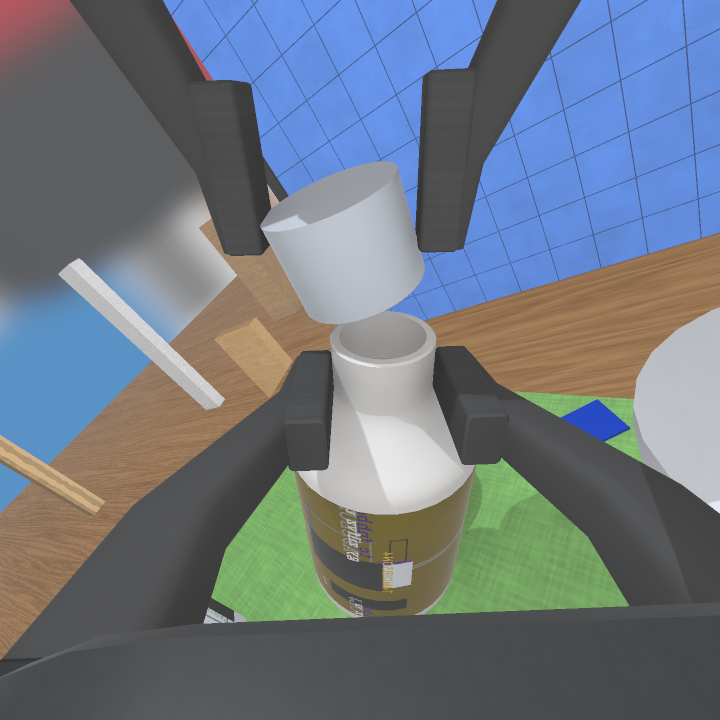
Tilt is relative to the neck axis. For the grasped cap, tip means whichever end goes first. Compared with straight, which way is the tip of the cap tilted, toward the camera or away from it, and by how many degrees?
Away from the camera, 6°
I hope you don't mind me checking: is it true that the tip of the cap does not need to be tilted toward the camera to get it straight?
No
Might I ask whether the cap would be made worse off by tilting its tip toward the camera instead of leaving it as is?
No
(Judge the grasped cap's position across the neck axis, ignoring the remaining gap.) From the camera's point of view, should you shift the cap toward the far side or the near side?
The near side
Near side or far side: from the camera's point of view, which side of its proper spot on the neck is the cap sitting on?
Far side
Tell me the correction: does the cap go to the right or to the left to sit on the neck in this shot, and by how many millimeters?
To the right, 4.9 millimeters
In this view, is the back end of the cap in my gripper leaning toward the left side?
Yes
